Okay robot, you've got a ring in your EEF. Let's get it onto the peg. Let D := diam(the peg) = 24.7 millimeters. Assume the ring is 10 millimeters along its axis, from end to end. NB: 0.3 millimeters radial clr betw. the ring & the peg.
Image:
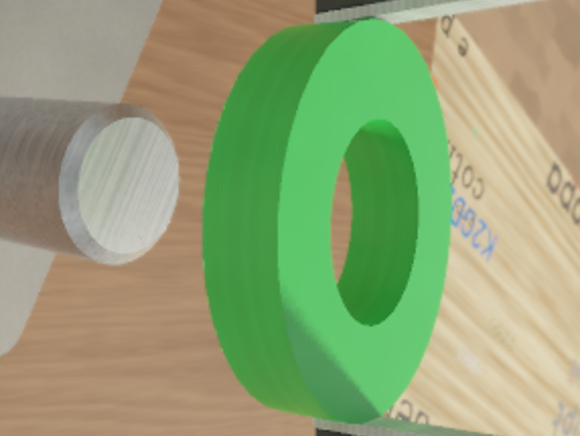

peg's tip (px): (130, 185)
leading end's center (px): (307, 219)
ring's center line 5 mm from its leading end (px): (343, 221)
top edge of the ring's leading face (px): (321, 29)
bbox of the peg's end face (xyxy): [78, 117, 178, 253]
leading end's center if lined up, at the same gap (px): (310, 211)
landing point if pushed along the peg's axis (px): (127, 192)
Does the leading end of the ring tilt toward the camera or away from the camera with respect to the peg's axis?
toward
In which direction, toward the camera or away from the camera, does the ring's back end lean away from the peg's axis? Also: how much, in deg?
9 degrees away
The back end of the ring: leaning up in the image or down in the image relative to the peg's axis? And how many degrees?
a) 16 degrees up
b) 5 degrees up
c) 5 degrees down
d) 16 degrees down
b
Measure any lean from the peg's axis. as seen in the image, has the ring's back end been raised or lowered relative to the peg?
it's been raised.
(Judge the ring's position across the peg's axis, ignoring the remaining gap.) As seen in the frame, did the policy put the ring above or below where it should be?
Below
